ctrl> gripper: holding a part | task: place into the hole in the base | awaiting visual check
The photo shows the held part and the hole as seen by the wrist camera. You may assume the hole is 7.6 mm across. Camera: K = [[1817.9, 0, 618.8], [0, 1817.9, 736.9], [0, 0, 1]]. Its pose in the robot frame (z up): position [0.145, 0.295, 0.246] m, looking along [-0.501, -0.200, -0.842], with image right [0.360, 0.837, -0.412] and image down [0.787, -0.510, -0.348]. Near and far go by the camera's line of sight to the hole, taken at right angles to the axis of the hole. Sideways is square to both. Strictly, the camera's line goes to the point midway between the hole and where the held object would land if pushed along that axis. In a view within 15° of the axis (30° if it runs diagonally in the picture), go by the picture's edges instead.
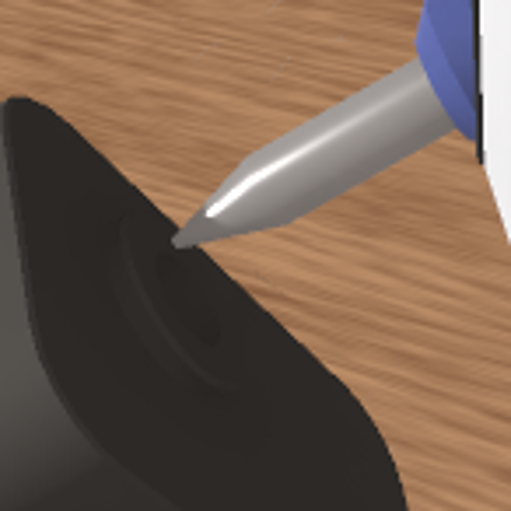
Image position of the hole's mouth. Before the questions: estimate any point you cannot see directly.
x=188, y=299
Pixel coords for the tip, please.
x=175, y=243
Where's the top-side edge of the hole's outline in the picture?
x=159, y=253
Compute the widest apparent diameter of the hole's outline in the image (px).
108
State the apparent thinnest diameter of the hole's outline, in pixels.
36
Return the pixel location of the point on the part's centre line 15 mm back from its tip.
x=354, y=140
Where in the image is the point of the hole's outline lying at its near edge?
x=173, y=309
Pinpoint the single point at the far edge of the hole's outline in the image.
x=203, y=290
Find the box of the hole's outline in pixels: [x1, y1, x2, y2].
[155, 252, 220, 346]
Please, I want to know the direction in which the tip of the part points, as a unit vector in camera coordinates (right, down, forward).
[-0.88, 0.41, 0.24]
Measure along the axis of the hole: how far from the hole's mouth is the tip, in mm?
3 mm
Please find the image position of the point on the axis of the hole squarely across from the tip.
x=217, y=282
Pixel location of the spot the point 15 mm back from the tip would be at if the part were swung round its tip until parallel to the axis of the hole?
x=352, y=138
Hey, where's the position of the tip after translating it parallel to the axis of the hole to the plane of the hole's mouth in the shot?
x=145, y=261
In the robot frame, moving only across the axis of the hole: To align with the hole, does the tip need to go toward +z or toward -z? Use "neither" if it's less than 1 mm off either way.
-z
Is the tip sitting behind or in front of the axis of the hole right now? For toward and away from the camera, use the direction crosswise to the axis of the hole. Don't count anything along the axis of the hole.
In front
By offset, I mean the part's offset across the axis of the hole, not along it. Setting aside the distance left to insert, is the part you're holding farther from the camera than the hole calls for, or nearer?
Nearer
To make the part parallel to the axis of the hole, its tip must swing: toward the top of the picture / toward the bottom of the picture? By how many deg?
1° down
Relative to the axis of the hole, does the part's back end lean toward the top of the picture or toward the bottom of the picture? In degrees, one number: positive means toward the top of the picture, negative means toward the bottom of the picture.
-1
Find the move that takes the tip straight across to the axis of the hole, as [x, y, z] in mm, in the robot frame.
[-0.1, 0.0, -5.1]
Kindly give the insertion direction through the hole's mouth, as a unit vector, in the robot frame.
[-0.12, -0.99, 0.00]
